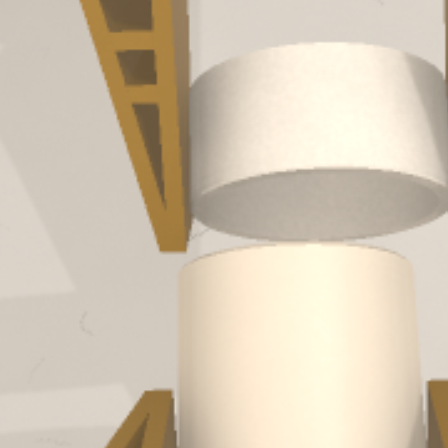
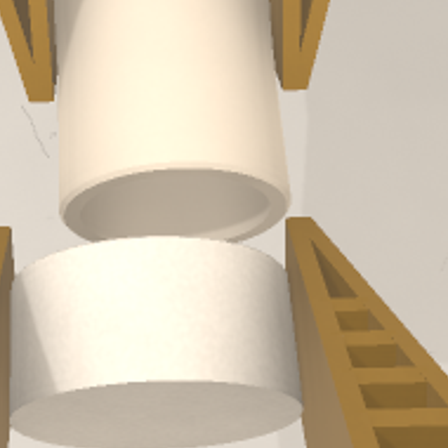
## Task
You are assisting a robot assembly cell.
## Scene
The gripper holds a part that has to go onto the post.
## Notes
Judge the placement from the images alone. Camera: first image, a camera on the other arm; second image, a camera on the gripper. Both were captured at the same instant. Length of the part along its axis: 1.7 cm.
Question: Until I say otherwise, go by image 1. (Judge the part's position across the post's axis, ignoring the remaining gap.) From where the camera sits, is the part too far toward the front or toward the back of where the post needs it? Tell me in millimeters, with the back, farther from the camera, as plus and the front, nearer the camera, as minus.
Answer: +2.0 mm

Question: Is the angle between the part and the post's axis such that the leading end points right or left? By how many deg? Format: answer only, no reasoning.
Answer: 0°
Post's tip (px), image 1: (295, 270)
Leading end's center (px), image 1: (322, 208)
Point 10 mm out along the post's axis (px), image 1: (292, 199)
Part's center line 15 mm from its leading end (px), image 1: (318, 108)
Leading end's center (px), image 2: (148, 284)
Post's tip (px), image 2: (175, 213)
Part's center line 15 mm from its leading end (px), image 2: (155, 401)
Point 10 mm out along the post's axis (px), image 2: (180, 285)
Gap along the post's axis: 9.0 mm
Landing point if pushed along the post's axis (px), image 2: (145, 220)
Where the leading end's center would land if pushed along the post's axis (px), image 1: (325, 272)
